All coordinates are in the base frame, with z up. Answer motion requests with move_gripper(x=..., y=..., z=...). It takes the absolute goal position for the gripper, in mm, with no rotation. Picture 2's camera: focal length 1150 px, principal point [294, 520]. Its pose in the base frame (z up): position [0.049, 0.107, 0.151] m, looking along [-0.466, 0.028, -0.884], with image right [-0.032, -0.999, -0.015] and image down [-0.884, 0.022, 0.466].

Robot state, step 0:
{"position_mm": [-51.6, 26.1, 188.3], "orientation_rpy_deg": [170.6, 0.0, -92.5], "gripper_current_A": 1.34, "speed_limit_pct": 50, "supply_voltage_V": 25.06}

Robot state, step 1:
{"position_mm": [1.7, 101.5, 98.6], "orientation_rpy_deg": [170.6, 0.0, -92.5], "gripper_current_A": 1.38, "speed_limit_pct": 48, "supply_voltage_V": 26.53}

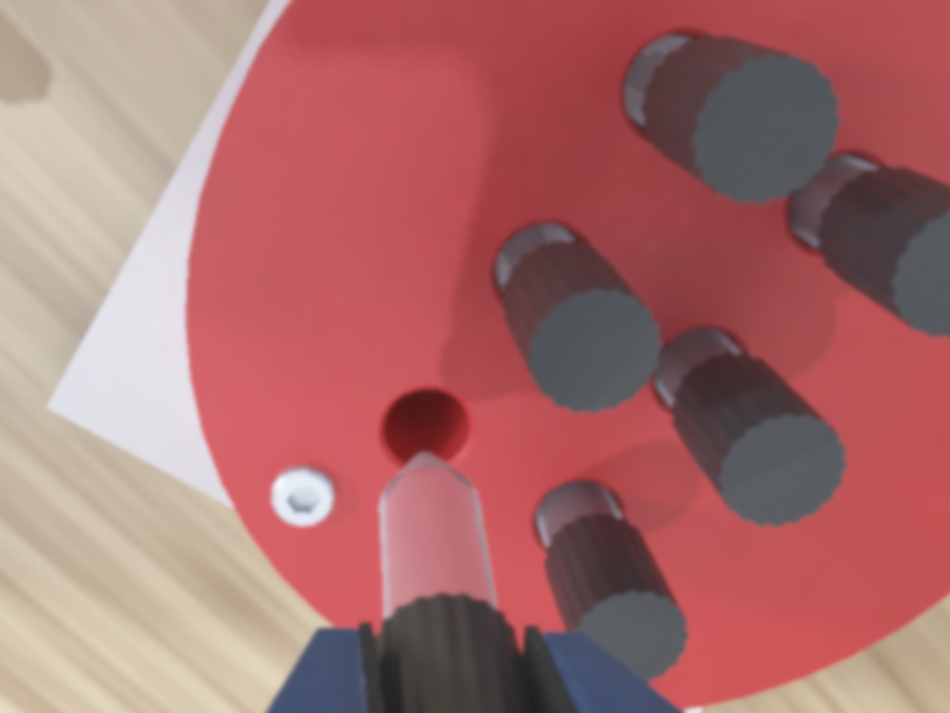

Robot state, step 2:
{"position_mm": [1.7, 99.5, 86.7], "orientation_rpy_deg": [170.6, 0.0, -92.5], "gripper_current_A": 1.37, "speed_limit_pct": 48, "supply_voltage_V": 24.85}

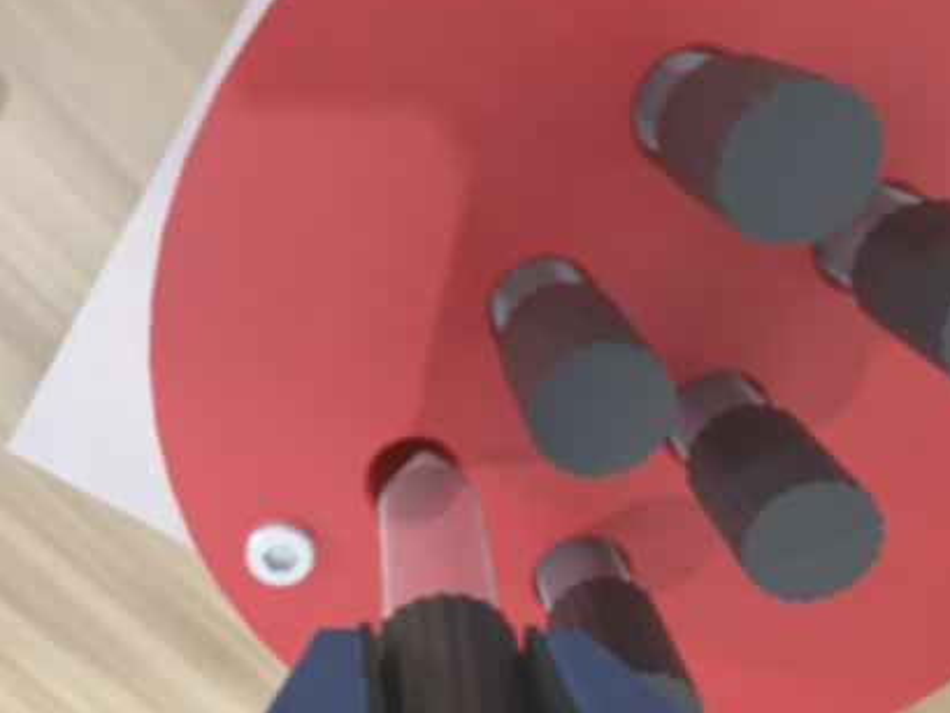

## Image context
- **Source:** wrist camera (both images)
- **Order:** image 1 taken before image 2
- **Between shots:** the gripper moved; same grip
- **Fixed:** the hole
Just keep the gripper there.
move_gripper(x=1.7, y=99.5, z=86.7)

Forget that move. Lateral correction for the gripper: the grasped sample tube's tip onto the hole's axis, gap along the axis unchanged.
move_gripper(x=-2.2, y=99.9, z=86.7)
